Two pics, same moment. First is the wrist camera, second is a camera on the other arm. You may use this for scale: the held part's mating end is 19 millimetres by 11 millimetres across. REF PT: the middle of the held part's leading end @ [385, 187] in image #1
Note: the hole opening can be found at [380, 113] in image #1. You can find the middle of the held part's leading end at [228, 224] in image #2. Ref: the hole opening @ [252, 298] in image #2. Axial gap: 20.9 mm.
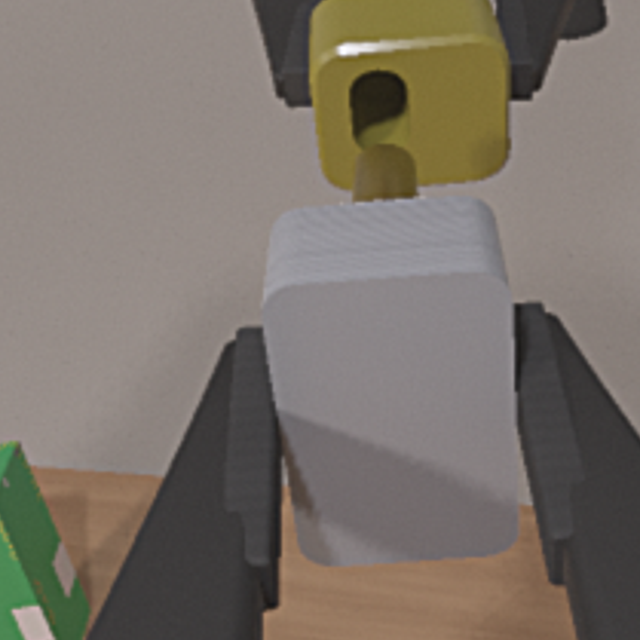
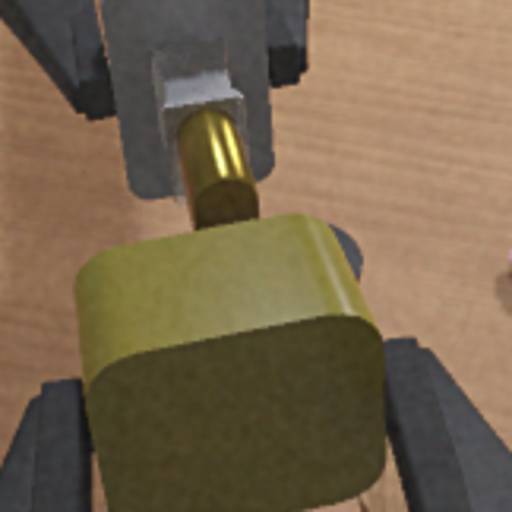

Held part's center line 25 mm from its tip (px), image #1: [390, 279]
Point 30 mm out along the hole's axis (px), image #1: [390, 211]
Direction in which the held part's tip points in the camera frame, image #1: [-0.01, -0.45, 0.89]
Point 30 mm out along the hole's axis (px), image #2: [214, 183]
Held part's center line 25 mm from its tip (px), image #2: [204, 136]
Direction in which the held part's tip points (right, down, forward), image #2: [0.15, 0.53, -0.84]
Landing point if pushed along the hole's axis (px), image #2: [255, 308]
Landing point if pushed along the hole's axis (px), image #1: [379, 121]

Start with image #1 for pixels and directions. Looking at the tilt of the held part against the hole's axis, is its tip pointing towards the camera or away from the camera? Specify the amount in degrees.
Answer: 3° away

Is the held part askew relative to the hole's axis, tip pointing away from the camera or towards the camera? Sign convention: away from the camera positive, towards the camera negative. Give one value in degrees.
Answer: +3

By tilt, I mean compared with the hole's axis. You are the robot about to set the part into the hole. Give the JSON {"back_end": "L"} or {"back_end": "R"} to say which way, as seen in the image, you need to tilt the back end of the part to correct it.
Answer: {"back_end": "R"}

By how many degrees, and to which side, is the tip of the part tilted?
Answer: 2° to the right

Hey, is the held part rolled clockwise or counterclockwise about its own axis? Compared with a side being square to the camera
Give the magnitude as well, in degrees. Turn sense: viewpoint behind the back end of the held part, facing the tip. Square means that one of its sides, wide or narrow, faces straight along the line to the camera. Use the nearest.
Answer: 2° counterclockwise

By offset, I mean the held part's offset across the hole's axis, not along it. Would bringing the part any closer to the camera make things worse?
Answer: No

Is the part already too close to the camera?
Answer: No
